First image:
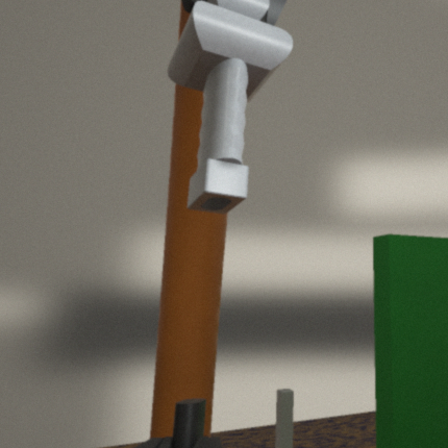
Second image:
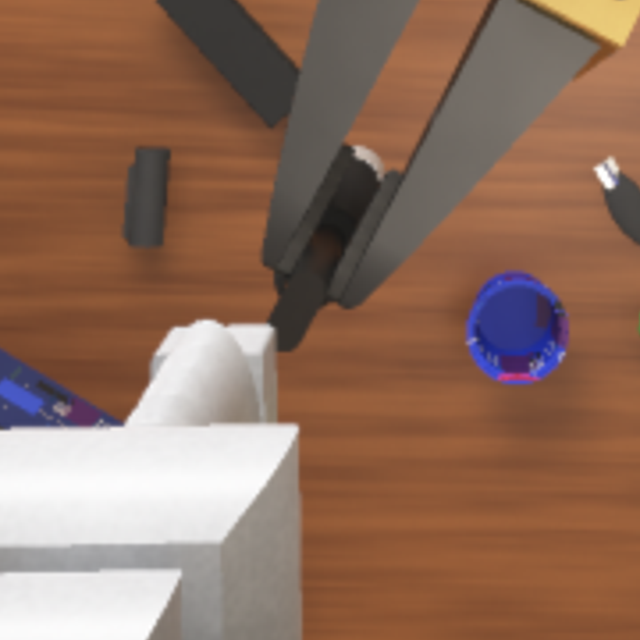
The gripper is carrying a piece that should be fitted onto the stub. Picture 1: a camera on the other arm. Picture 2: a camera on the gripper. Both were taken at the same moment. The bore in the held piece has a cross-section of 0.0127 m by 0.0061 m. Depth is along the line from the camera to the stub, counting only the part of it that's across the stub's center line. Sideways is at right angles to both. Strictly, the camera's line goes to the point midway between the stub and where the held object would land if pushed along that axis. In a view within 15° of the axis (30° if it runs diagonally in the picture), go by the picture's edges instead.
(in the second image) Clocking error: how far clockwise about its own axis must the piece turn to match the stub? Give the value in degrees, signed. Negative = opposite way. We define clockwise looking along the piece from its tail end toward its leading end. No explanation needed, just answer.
29
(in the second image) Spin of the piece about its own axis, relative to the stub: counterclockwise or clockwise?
Counterclockwise
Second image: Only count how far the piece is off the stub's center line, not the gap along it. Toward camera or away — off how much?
4.4 mm toward the camera.
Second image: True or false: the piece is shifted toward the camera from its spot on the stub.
True
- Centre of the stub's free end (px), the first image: [191, 401]
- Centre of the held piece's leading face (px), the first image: [215, 204]
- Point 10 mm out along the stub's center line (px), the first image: [195, 357]
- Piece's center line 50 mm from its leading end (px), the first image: [228, 46]
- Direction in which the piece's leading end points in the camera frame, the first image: [0.01, 0.94, -0.33]
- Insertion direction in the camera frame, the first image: [0.01, 0.94, -0.33]
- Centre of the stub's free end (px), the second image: [294, 312]
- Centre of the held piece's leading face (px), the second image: [224, 408]
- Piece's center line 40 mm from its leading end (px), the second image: [136, 593]
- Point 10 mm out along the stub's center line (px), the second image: [284, 336]
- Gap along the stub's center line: 48.6 mm
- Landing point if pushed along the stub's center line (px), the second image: [288, 274]
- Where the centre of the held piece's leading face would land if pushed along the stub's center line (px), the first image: [200, 402]
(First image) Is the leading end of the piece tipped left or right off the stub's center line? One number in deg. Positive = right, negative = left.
0
